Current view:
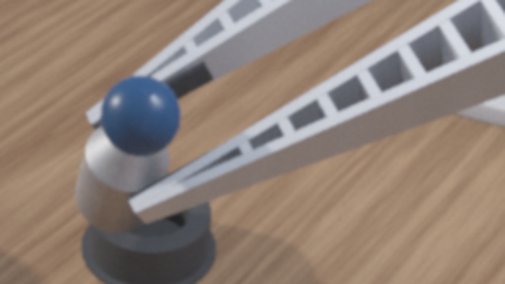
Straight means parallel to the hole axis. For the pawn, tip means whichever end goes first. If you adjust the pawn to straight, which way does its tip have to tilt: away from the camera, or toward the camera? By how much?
Toward the camera, 17 degrees
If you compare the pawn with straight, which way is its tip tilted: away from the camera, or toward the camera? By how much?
Away from the camera, 17 degrees
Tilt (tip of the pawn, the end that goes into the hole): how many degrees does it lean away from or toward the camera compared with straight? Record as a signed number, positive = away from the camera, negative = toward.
17°
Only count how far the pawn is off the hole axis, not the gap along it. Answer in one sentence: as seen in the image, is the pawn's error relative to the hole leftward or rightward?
Its error is leftward.
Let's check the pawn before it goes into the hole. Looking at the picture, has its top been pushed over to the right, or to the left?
Right
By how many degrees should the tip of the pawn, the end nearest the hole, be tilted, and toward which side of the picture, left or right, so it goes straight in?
9° to the right
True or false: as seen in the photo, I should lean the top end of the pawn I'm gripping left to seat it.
True
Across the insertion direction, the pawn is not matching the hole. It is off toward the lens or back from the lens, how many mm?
Toward the lens, 3.5 mm.
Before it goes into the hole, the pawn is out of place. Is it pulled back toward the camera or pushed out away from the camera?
Pulled back
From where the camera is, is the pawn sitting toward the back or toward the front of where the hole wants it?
front
